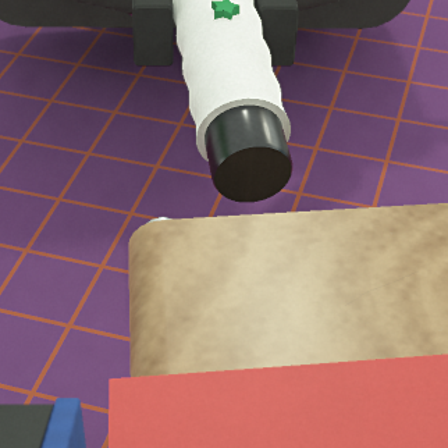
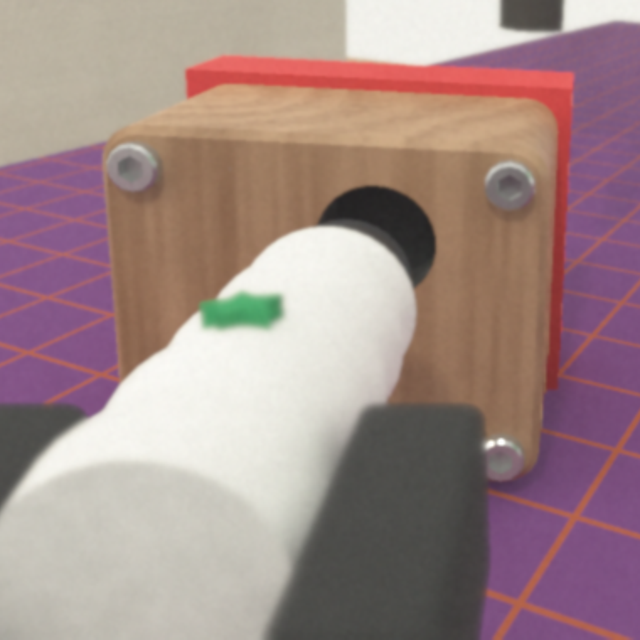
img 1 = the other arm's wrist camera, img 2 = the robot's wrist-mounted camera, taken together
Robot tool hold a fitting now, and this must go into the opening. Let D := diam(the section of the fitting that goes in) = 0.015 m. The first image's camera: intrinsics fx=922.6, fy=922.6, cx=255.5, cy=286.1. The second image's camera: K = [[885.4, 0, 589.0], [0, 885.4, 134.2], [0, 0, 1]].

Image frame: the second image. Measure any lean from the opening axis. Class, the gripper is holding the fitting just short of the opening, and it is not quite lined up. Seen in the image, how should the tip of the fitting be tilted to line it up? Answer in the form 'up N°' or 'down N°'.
up 6°

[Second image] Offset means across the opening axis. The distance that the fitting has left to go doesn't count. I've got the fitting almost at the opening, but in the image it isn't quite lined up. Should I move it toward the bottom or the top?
bottom

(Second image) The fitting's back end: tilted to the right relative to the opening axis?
yes

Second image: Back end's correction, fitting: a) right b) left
b

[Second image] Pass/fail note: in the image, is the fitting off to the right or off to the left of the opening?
Off to the right

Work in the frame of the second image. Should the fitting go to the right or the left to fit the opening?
It should go to the left.
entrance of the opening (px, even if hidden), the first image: (277,275)
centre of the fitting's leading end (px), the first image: (253,175)
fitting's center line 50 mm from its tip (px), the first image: (213,9)
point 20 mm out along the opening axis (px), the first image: (264,197)
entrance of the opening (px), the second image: (375,243)
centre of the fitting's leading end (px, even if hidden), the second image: (347,281)
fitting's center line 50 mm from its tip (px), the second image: (184,532)
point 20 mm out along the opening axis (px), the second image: (336,302)
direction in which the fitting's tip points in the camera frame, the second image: [-0.08, -0.14, 0.99]
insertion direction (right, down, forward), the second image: [0.00, -0.23, 0.97]
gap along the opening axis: 22 mm
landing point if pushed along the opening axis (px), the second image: (389,219)
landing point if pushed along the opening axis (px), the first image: (267,261)

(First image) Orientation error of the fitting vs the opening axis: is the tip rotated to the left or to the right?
right

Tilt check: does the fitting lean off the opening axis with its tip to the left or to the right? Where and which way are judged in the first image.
right
